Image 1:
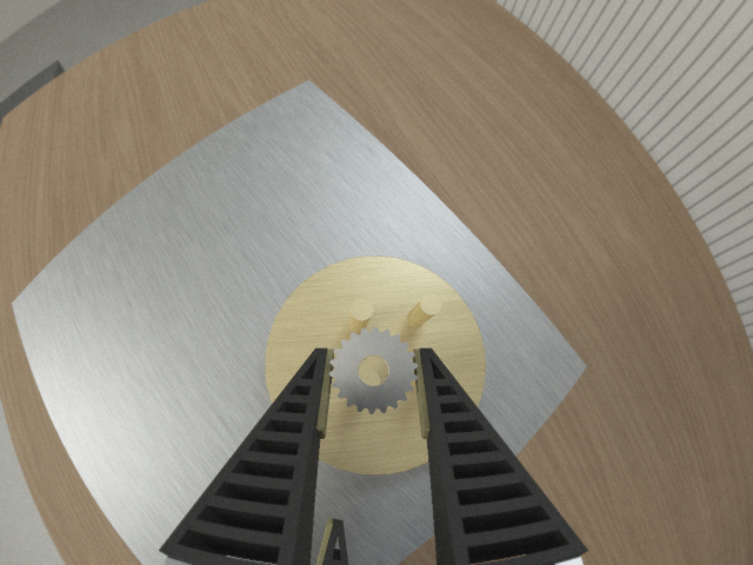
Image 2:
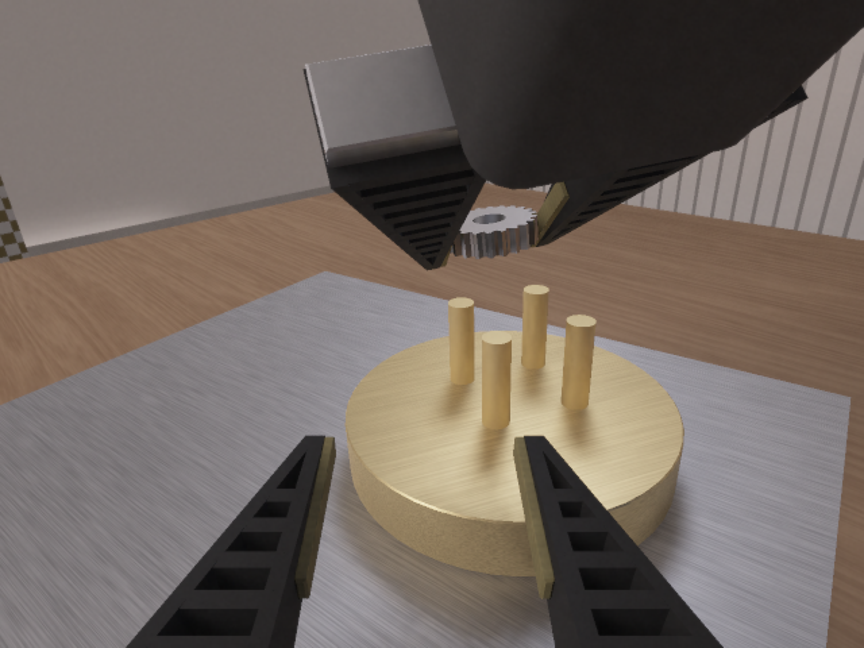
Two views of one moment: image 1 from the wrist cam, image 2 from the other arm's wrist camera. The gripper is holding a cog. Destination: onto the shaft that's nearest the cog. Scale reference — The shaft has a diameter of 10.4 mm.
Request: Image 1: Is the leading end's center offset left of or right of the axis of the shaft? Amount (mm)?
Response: 1 mm left
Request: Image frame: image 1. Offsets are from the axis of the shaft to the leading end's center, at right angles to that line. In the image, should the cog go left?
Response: No
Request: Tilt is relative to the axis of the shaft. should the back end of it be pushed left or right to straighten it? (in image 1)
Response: right
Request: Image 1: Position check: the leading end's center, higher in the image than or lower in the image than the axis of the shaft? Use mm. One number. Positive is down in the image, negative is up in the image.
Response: -3
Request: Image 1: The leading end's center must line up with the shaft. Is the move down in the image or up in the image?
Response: Down
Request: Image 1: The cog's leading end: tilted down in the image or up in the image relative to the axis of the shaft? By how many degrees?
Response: 0°
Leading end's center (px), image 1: [373, 371]
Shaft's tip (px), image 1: [368, 381]
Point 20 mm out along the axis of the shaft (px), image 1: [373, 380]
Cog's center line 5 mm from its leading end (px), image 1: [373, 370]
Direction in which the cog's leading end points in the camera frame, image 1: [0.00, 0.33, 0.94]
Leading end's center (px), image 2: [491, 242]
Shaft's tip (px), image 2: [496, 337]
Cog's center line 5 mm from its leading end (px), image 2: [490, 227]
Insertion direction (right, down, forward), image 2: [0.05, 0.91, 0.42]
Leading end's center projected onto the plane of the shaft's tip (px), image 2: [491, 334]
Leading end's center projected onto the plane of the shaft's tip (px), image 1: [366, 375]
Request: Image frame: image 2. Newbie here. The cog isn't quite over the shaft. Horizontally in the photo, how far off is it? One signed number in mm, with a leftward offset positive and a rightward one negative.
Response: +2 mm
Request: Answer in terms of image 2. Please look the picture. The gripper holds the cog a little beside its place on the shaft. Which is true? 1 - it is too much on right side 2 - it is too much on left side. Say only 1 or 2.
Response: 2
